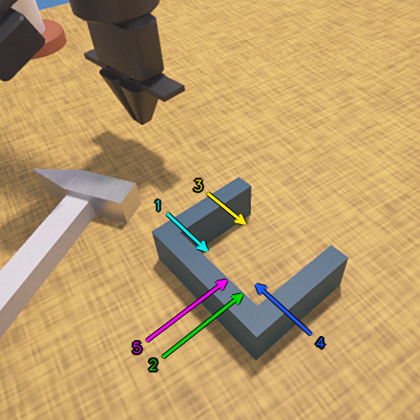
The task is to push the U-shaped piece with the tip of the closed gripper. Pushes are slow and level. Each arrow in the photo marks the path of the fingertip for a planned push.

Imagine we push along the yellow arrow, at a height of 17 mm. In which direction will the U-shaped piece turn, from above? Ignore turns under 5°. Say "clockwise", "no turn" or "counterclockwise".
clockwise
